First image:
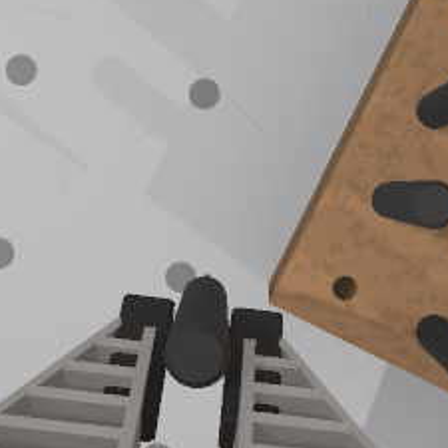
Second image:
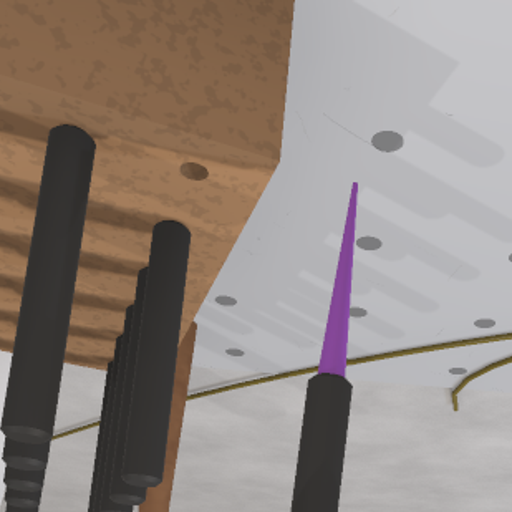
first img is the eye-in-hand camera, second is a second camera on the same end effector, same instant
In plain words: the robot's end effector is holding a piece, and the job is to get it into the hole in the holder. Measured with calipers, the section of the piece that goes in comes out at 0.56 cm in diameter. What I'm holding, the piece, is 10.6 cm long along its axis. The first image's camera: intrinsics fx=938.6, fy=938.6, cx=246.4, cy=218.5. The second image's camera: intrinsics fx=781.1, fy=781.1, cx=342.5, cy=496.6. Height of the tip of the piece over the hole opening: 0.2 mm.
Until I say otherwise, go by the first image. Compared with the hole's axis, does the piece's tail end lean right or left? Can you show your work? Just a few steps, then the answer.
Tip at [207, 275]
50 mm back along its center line: [204, 301]
If it were straight, that would be at [190, 299]
The difference has a component of 13.4 px right
At about 5.2 px/mm, that's 13.4 / 5.2 = 2.6 mm
Its tail end leans asin(2.6 / 50) = 3° that way, so its tip points left
=> right
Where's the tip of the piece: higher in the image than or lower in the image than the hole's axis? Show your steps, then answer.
Tip at [207, 275], hole at [344, 288]
Gap along the axis ≈ 0.2 mm
Pushed straight in, it lands at [207, 275]
Its miss has a component of 12.4 px up in the image
Scale that way ≈ 4.07 px/mm
Offset = 12.4 / 4.07 = 3.0 mm
=> higher
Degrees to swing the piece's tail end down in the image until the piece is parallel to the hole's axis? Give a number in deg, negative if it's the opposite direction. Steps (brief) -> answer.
Tip at [207, 275]
50 mm back along its center line: [204, 301]
If it were straight, that would be at [190, 299]
The difference has a component of 2.0 px down in the image
At about 5.19 px/mm, that's 2.0 / 5.19 = 0.4 mm
Its tail end leans asin(0.4 / 50) = 0° that way
=> 0
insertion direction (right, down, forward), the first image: [0.02, -0.03, 1.00]
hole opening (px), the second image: [194, 171]
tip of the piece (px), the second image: [355, 183]
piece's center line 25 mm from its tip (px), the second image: [341, 292]
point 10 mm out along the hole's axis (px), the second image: [188, 214]
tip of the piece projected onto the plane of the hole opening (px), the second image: [355, 183]
